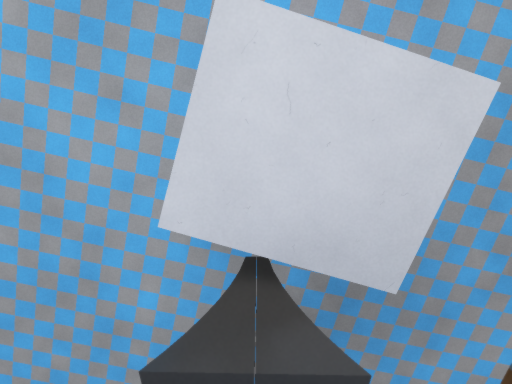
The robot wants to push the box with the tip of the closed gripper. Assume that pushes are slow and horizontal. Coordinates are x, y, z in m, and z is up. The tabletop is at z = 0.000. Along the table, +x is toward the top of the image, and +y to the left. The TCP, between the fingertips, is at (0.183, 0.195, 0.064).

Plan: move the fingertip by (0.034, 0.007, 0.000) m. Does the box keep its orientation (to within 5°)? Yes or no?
No

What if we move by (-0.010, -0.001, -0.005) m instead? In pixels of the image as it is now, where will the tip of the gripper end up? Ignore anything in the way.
(259, 282)

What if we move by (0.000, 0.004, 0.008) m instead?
(244, 278)

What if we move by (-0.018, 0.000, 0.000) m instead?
(256, 306)

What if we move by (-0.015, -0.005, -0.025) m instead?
(269, 269)
